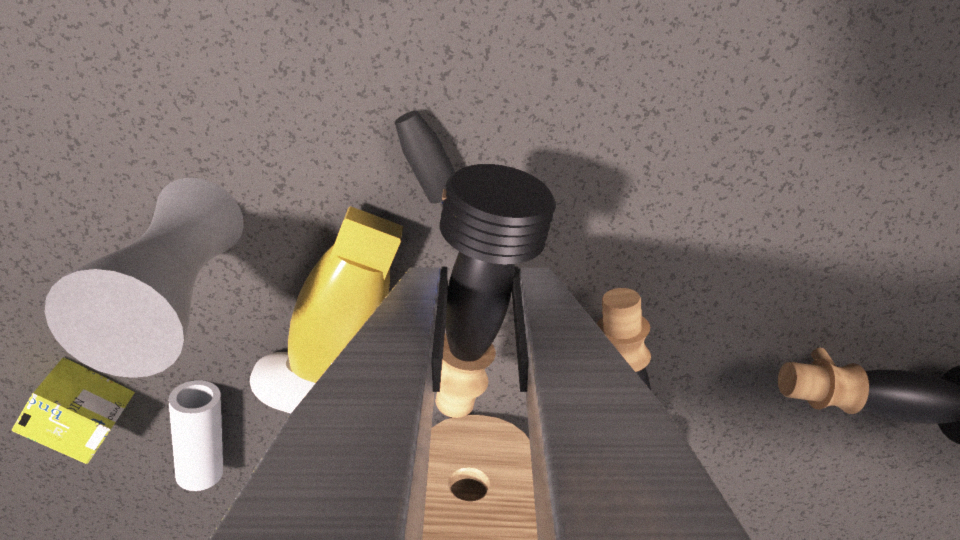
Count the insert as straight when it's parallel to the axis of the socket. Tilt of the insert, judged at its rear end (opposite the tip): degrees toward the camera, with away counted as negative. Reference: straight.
5°
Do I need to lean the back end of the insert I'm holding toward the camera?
No.
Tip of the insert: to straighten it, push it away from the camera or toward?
Toward
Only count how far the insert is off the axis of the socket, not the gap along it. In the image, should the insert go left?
No
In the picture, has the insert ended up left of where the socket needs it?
Yes
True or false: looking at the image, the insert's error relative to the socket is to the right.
False
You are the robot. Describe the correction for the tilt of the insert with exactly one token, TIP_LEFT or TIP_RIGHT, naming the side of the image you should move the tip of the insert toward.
TIP_RIGHT
